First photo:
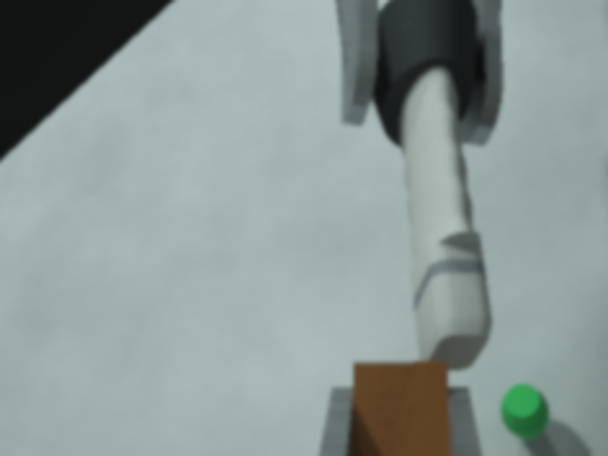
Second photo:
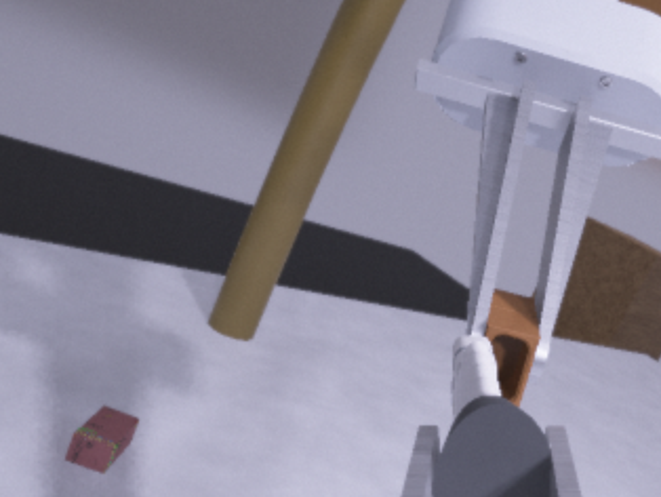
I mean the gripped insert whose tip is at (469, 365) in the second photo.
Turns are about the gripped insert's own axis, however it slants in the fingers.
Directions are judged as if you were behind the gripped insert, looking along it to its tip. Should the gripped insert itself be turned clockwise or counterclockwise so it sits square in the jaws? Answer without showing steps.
counterclockwise
